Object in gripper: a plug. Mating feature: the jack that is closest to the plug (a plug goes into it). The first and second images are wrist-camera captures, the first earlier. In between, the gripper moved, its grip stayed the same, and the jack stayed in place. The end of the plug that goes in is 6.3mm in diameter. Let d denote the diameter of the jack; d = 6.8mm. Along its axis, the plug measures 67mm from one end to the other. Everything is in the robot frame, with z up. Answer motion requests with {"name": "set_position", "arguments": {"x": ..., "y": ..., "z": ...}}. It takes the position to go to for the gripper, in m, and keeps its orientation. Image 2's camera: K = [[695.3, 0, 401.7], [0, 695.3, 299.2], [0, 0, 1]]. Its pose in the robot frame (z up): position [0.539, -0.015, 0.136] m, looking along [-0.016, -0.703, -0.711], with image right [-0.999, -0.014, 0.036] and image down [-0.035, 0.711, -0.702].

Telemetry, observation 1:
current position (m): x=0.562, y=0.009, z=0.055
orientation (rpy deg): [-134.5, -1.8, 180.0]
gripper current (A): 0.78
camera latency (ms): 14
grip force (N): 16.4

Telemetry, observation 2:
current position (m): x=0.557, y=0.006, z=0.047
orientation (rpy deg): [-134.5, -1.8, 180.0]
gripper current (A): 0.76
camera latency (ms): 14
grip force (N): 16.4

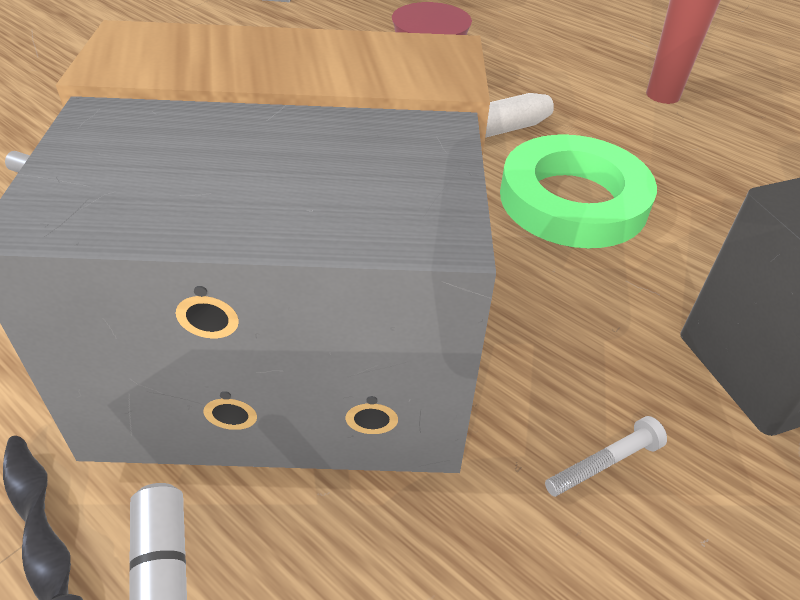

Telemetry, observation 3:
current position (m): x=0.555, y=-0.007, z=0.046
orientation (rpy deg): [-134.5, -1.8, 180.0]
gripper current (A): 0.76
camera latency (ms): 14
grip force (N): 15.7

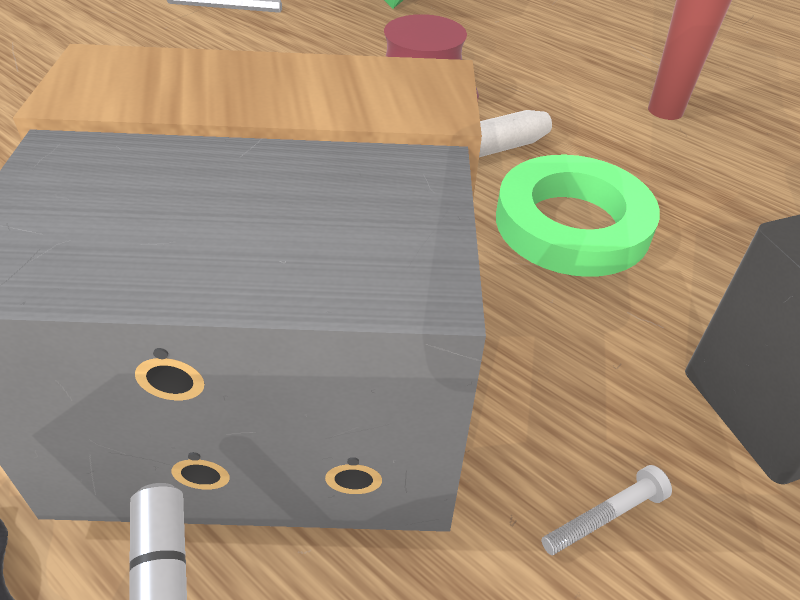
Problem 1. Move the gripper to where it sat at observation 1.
{"name": "set_position", "arguments": {"x": 0.562, "y": 0.009, "z": 0.055}}
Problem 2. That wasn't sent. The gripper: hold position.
{"name": "set_position", "arguments": {"x": 0.555, "y": -0.007, "z": 0.046}}
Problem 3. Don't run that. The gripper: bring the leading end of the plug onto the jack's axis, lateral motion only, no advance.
{"name": "set_position", "arguments": {"x": 0.558, "y": -0.007, "z": 0.045}}
